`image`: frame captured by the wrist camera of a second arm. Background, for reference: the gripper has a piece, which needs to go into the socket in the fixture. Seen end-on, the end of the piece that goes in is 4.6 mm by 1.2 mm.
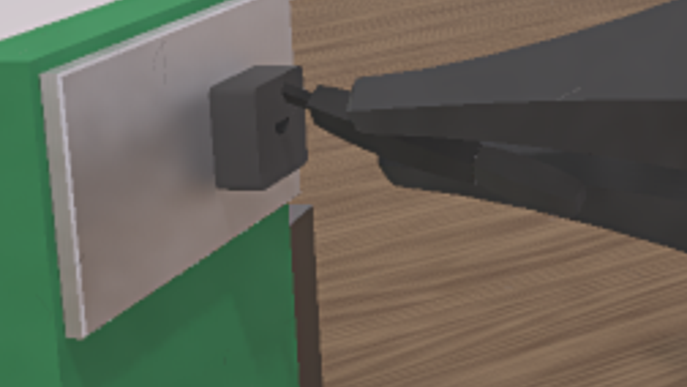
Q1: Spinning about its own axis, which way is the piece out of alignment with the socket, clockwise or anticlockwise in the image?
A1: It's out clockwise.
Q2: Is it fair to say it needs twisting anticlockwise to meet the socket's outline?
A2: Yes
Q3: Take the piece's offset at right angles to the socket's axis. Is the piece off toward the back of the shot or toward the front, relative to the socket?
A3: Toward the front
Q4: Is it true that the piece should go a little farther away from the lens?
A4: Yes
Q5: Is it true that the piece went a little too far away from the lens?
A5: No
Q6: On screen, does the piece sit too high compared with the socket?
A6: Yes
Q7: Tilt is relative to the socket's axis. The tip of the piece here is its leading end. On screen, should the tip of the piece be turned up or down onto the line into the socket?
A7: down
